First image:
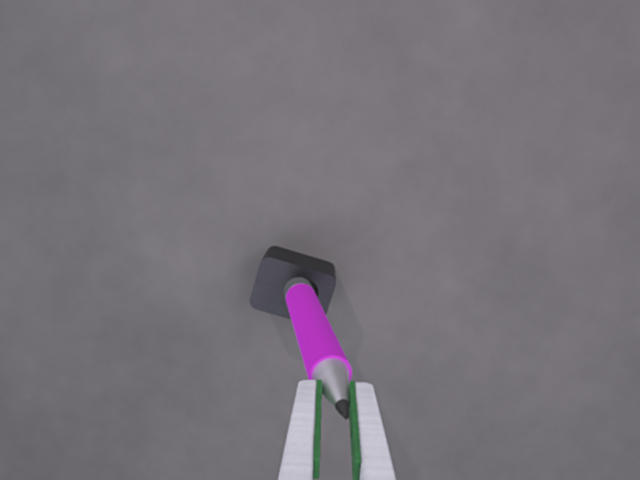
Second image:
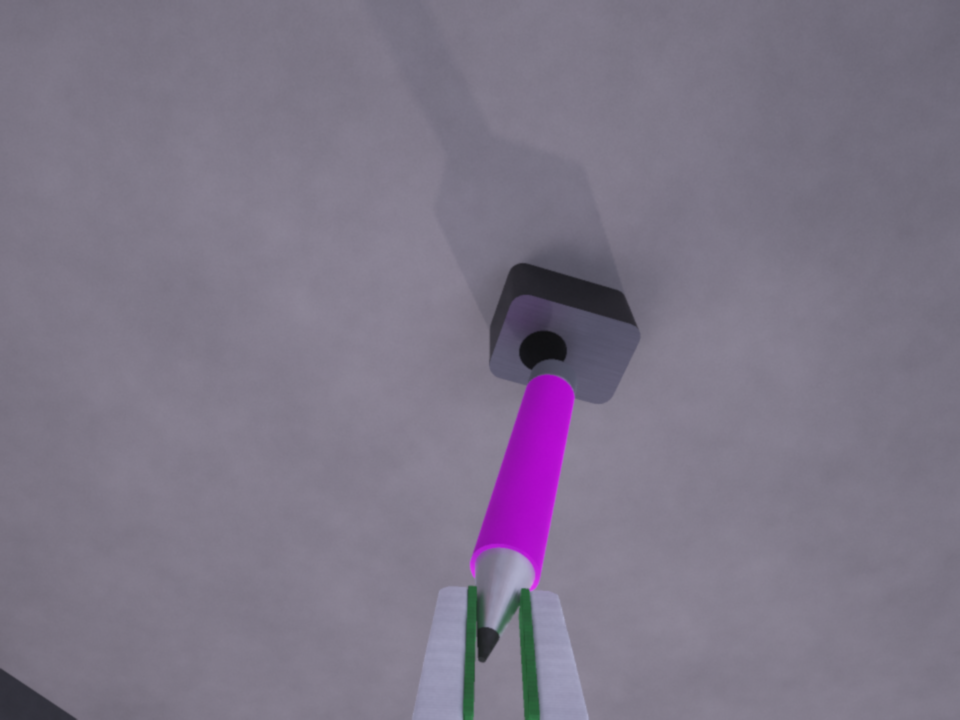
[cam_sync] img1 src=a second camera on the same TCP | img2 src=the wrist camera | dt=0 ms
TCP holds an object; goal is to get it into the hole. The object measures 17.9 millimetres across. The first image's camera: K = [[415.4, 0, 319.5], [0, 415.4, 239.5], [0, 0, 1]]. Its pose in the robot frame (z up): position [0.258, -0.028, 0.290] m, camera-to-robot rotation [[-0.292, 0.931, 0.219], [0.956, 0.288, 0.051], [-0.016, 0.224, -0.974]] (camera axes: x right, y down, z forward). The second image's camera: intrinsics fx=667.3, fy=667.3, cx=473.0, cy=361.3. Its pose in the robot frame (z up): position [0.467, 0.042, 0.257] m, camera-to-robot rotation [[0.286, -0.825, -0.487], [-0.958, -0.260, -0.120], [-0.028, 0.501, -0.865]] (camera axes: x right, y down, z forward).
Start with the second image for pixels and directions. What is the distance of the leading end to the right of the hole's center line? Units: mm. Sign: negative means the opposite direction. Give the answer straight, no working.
2.6
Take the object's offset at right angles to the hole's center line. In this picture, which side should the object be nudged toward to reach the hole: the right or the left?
It should be nudged toward the left.
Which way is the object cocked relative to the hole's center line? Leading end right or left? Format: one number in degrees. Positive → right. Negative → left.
11.3
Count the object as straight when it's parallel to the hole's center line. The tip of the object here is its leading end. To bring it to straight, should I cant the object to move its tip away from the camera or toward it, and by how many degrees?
Tip toward the camera, 3.1°
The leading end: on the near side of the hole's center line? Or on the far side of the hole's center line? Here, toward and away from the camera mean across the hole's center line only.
Far side
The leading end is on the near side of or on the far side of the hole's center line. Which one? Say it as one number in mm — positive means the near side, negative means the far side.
-6.1
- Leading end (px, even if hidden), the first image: (297, 290)
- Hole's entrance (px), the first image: (304, 292)
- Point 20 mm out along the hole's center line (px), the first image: (302, 304)
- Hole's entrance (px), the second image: (542, 351)
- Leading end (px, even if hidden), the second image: (553, 379)
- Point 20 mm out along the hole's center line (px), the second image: (546, 378)
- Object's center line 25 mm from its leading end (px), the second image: (544, 415)
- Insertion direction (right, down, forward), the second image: [0.03, -0.50, 0.86]
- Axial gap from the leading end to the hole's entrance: 11.1 mm
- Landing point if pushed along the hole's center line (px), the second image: (551, 364)
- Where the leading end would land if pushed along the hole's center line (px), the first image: (299, 284)
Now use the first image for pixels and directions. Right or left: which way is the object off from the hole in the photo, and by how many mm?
Left, 4.5 mm
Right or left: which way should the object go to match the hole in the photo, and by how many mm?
Right, 4.5 mm
